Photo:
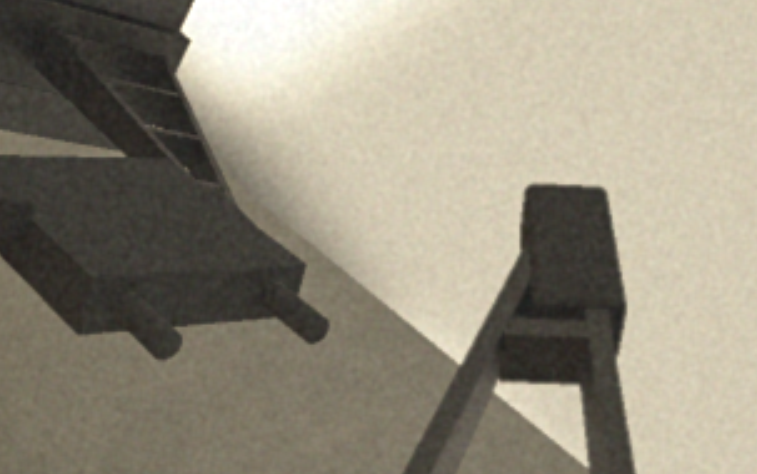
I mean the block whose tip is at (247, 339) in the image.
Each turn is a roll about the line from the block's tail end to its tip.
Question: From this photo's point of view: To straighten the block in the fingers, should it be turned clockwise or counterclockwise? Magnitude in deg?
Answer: 9 degrees clockwise
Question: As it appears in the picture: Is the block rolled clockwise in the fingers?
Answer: no
